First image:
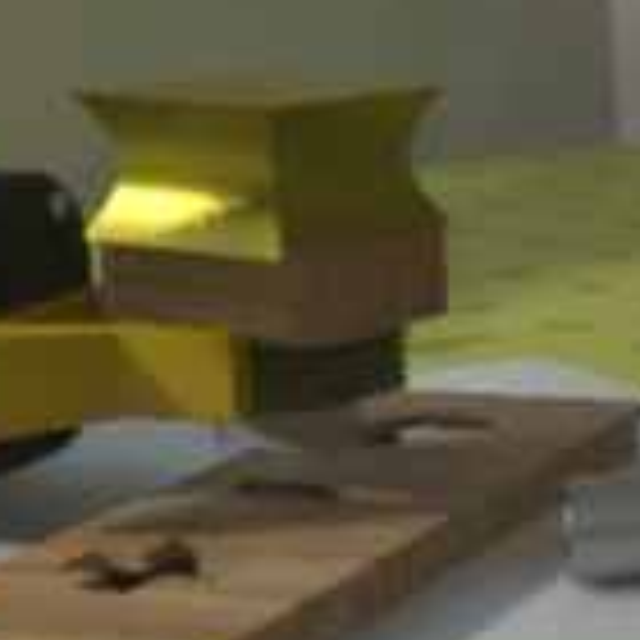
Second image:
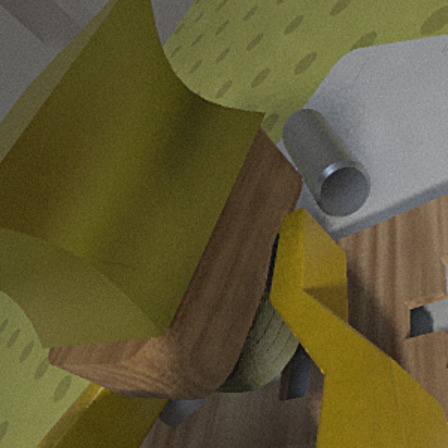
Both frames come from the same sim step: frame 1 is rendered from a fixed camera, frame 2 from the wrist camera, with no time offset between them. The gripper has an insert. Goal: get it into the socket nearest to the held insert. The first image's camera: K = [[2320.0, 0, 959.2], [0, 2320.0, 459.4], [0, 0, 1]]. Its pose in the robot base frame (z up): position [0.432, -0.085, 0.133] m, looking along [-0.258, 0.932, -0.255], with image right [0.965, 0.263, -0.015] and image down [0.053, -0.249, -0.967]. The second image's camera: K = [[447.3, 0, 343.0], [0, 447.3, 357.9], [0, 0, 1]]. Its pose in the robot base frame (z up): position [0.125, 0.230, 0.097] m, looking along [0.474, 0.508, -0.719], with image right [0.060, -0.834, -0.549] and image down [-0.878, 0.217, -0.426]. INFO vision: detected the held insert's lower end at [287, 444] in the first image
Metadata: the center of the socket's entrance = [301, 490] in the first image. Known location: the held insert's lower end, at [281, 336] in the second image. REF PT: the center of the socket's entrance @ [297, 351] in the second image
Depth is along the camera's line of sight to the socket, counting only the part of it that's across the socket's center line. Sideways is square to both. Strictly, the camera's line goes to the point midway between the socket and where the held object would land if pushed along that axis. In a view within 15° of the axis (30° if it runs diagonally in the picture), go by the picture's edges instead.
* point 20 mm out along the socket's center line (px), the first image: [293, 391]
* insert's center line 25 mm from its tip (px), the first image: [278, 318]
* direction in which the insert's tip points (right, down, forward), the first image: [-0.01, 0.97, 0.26]
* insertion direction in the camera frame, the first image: [0.01, 0.97, 0.25]
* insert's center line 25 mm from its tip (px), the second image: [211, 284]
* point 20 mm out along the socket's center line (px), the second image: [249, 317]
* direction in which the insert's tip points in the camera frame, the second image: [0.55, 0.44, 0.71]
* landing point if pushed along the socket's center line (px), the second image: [303, 352]
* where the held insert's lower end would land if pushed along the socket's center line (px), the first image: [291, 493]
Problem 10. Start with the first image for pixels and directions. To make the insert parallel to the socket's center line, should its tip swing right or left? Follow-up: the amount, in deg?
right, 1 degree
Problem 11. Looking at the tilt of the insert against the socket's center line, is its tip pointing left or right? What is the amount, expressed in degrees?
left, 1 degree
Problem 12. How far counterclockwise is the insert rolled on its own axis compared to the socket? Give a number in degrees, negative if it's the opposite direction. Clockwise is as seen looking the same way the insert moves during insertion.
-12
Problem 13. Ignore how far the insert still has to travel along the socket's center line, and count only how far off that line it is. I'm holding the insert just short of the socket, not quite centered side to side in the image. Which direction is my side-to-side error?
Leftward.
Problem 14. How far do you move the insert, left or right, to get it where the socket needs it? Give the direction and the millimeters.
2 mm right
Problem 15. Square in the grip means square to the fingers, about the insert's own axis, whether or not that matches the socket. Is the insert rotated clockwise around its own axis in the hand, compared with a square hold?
yes
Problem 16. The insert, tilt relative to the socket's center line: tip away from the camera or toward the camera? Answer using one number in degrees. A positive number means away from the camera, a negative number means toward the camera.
1
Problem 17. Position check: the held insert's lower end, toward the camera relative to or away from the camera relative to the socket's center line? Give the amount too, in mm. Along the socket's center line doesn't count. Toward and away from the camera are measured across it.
toward, 2 mm
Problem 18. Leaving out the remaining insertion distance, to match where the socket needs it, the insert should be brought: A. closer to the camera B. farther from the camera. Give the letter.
B
